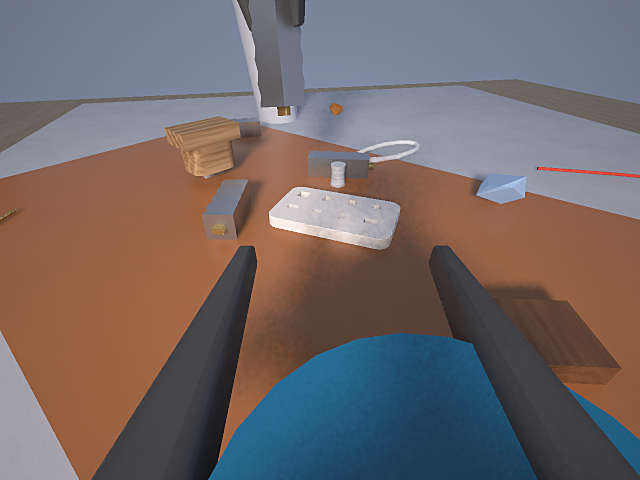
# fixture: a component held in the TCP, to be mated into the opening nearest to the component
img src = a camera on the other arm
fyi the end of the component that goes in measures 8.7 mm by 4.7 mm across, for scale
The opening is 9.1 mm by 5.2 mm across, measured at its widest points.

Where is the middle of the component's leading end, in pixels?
(284, 115)
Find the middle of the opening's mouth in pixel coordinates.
(292, 206)
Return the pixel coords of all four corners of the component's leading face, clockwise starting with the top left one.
(277, 115), (282, 115), (291, 115), (286, 115)
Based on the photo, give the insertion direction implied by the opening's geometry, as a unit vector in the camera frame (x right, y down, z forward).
[0.00, 0.82, 0.58]
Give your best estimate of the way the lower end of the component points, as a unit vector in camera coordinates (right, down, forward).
[0.05, 0.91, 0.41]
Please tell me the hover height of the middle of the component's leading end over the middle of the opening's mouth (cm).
7.04
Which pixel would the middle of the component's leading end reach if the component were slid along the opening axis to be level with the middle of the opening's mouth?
(290, 209)
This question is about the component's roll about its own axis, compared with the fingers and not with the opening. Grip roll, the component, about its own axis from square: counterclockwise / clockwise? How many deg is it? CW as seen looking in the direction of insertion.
Unclear from this view: probably between 43 deg clockwise and 8 deg clockwise. I'd look again from closer, or from another side.
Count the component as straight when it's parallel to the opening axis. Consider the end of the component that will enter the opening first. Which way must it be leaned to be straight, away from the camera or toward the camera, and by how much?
Away from the camera, 11°
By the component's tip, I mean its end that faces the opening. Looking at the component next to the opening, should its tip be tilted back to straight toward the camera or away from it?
Its tip should be tilted back away from the camera.
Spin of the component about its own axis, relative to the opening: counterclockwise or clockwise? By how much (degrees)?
Hard to tell from this view: somewhere between 21 deg clockwise and 14 deg counterclockwise. A closer look or another angle would help.
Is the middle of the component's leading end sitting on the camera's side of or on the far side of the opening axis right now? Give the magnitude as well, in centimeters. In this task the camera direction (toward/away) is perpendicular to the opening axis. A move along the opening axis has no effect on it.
0.46 cm to the camera's side
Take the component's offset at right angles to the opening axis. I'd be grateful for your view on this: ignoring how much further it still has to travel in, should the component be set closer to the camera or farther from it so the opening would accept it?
farther
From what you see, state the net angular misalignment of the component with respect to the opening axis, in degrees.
12
